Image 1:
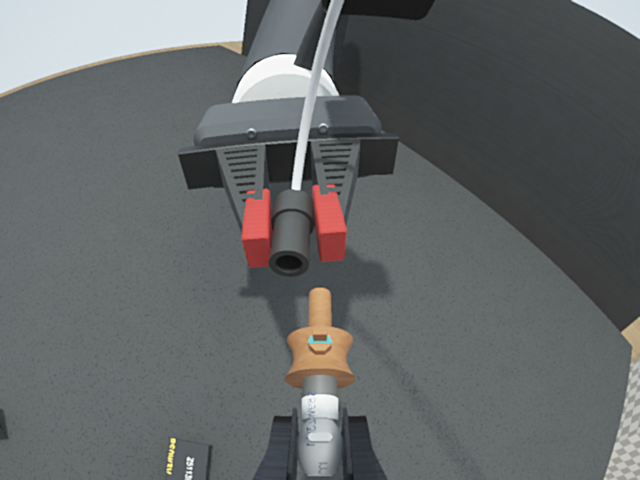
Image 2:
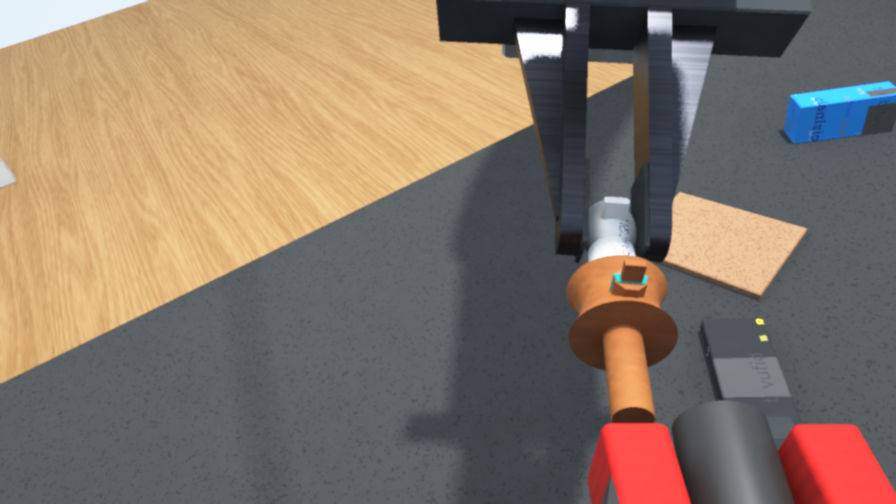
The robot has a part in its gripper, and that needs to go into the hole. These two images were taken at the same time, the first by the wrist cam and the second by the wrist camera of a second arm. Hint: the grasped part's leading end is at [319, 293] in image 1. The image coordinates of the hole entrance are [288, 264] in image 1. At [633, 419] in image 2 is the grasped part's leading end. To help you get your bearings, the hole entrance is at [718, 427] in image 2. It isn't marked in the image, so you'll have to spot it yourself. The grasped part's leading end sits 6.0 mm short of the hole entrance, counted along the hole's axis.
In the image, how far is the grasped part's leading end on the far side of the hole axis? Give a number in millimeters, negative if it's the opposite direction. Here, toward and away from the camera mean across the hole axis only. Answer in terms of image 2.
4.5

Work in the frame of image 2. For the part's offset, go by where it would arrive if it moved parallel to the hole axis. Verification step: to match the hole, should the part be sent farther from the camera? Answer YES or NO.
NO

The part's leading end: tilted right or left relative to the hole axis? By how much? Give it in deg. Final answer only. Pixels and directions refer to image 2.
0°

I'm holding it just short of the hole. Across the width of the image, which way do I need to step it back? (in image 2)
To the right.

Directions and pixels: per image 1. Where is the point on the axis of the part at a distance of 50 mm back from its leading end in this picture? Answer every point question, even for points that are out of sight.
[319, 445]

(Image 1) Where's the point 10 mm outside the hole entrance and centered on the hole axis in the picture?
[286, 288]

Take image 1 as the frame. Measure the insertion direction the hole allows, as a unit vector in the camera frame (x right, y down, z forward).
[0.00, -0.71, 0.70]

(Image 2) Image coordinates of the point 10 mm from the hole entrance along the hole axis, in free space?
[705, 374]

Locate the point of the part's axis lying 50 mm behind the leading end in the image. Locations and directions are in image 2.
[608, 233]

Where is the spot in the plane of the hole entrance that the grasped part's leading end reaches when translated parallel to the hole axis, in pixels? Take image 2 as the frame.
[637, 451]

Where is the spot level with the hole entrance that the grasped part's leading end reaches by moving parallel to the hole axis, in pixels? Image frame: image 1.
[319, 279]

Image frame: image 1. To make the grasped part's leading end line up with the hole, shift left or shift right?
left

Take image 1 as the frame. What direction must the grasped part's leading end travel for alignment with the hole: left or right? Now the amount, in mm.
left, 10.8 mm
